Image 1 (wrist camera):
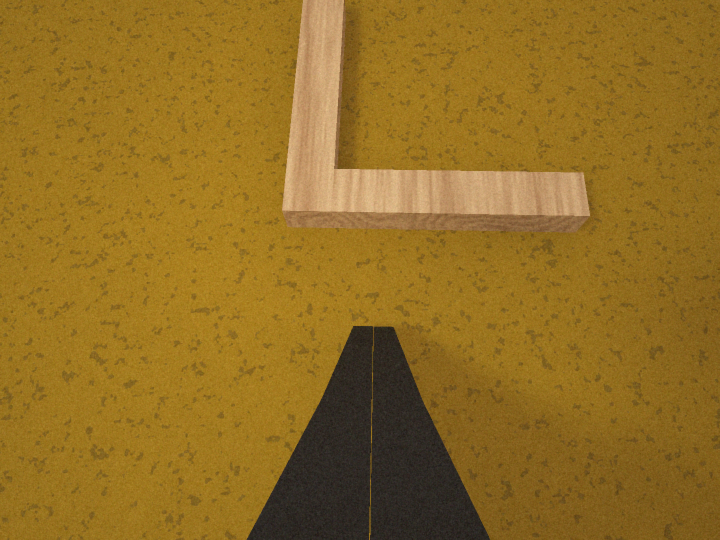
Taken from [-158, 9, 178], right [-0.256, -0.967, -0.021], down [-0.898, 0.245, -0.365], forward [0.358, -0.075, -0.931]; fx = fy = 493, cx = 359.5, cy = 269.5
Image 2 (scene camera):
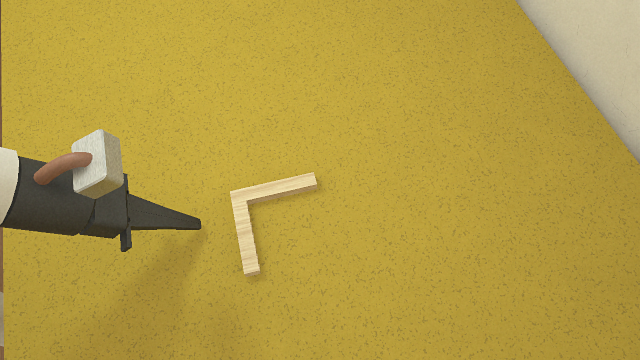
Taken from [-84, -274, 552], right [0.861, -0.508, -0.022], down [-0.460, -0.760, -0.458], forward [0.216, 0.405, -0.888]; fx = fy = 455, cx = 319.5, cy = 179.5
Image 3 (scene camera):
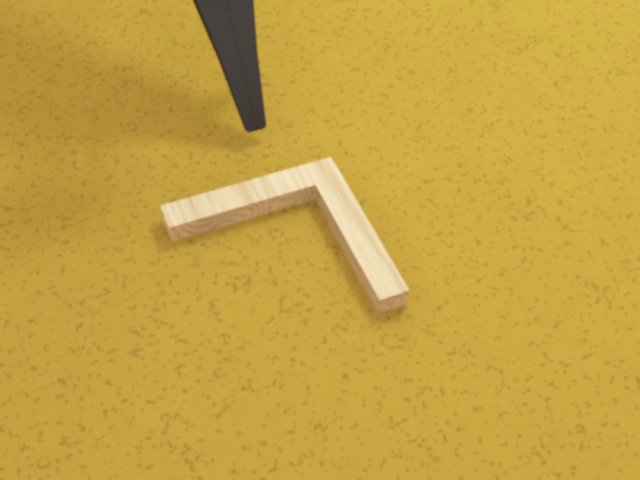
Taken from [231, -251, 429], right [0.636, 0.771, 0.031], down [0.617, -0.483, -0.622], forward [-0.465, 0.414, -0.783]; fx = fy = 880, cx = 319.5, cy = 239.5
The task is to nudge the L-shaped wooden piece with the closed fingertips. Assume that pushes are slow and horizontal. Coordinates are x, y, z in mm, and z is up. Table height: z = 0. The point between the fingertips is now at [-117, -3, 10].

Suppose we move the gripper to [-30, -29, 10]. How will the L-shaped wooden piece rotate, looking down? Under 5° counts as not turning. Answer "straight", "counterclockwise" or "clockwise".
straight

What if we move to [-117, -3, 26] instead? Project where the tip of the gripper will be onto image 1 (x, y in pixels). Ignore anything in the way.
[373, 318]
